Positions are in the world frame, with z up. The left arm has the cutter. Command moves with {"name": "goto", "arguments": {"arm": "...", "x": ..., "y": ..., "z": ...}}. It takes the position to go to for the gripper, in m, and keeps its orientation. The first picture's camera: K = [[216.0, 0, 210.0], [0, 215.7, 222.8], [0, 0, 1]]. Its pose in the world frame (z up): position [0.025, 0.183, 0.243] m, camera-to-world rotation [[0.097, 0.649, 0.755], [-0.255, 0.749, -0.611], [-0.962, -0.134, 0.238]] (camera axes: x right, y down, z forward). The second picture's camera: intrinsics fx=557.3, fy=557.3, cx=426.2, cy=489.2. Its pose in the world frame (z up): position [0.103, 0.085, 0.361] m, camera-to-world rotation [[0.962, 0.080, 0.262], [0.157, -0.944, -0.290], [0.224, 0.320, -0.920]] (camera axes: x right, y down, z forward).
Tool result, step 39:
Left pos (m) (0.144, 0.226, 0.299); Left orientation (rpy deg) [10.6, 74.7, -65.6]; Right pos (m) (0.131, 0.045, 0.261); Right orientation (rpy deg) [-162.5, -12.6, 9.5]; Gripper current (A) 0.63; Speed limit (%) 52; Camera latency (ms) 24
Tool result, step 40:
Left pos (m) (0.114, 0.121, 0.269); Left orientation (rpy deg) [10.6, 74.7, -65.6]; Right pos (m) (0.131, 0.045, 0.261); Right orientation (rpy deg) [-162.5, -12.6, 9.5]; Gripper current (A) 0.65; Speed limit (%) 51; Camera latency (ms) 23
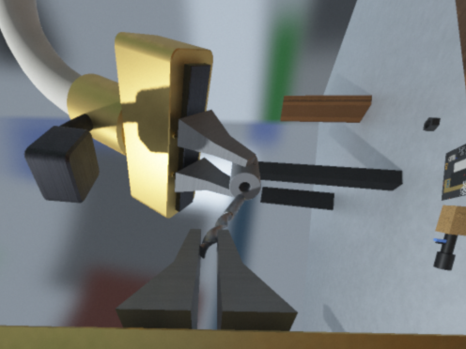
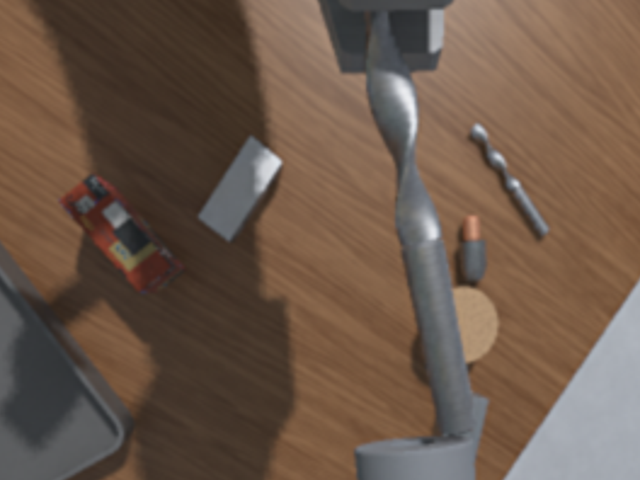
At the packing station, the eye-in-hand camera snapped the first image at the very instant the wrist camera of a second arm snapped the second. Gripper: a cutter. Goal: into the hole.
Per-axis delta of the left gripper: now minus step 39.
(-0.030, -0.105, -0.030)
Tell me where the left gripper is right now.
(0.114, 0.121, 0.269)
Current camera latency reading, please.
23 ms
